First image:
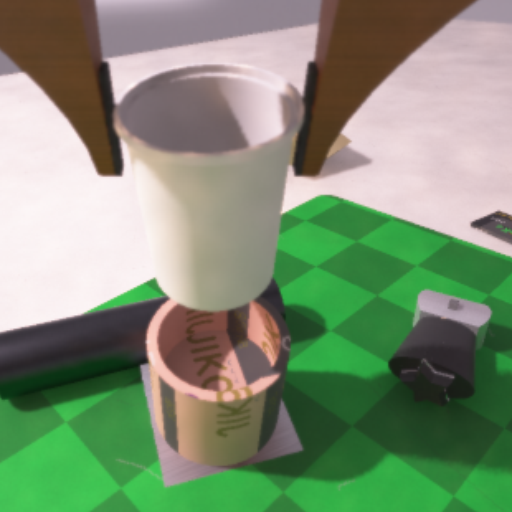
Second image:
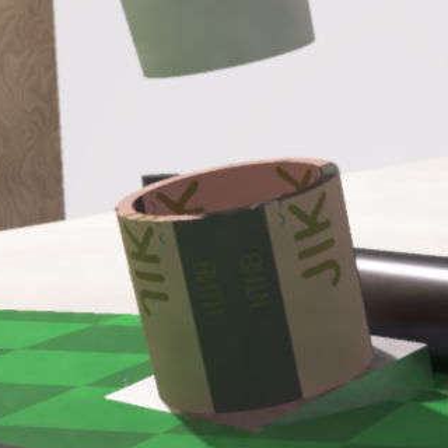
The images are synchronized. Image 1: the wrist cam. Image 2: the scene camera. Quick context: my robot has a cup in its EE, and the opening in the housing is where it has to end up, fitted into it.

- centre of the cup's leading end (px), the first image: (214, 264)
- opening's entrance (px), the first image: (218, 336)
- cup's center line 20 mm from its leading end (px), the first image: (211, 205)
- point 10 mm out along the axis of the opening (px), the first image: (219, 313)
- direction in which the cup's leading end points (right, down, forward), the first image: [0.03, 0.74, 0.68]
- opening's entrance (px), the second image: (227, 187)
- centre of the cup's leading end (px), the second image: (230, 57)
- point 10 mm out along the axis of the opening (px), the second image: (216, 133)
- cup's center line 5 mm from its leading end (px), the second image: (223, 29)
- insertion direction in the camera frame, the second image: [0.14, 0.93, 0.33]
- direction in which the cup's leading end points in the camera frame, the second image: [0.18, 0.93, 0.31]
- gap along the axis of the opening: 22.3 mm
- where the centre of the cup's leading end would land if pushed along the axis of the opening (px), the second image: (254, 177)
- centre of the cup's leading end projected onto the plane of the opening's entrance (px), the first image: (213, 319)

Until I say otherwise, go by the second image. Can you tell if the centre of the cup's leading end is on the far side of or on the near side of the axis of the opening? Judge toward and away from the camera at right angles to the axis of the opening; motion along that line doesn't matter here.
far side

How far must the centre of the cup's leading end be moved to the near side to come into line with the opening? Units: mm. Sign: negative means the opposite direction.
3.8

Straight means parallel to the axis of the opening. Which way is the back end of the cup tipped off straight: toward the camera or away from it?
The back end is tipped away from the camera.

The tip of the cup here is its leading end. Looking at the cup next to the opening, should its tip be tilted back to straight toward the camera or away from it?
Its tip should be tilted back away from the camera.

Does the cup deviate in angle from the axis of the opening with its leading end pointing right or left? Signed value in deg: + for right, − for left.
2.2

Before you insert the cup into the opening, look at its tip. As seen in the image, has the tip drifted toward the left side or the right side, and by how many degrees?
The right side, 2.2 degrees

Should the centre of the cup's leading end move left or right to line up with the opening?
left

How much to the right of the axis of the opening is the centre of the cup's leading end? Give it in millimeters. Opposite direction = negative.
5.1
